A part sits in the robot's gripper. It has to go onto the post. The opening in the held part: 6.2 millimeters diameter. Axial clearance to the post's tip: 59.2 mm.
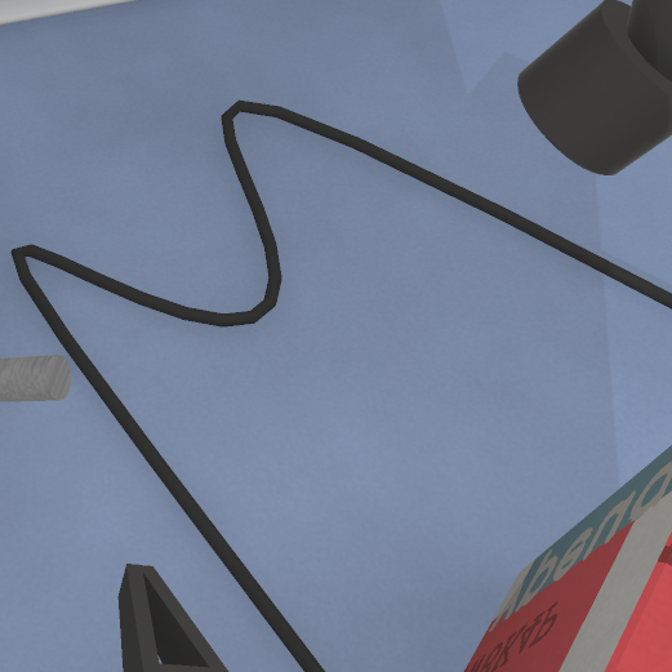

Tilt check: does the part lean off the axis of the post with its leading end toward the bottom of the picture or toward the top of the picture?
down

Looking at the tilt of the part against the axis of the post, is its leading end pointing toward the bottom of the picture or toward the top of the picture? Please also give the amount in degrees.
29 degrees down

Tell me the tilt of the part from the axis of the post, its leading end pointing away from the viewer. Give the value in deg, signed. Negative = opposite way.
20

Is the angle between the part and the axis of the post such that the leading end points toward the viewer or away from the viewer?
away

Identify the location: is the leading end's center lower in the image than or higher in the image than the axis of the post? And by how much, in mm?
21.6 mm higher

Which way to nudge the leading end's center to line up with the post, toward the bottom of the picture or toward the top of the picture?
down
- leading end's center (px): (567, 123)
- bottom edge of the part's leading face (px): (607, 177)
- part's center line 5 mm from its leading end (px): (616, 85)
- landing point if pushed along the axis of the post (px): (45, 212)
